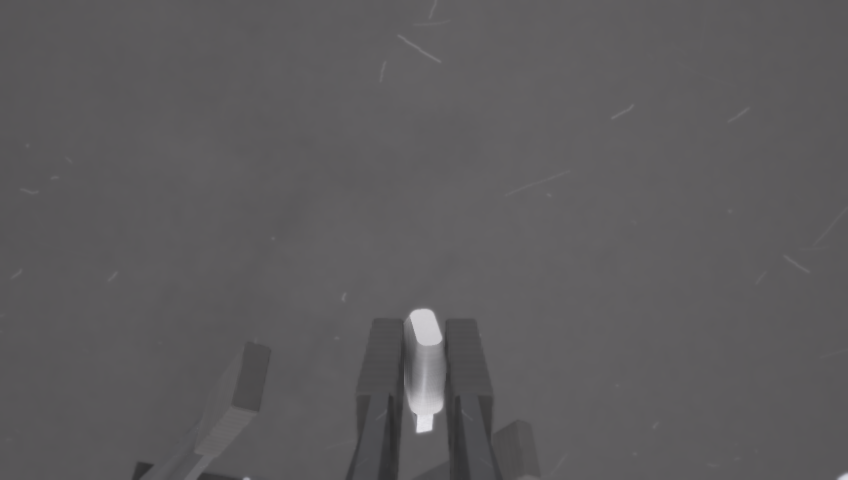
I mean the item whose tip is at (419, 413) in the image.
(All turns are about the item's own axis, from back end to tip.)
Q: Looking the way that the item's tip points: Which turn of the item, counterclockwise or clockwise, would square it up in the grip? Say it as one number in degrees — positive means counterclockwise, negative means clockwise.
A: -13
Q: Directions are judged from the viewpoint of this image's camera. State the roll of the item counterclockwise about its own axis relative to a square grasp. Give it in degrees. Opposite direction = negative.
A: 13
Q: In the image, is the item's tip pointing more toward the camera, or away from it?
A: Away
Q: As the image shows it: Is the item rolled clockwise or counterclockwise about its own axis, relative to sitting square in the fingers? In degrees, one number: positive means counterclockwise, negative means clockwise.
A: 13
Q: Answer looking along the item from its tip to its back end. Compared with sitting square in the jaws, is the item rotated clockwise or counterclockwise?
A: Clockwise
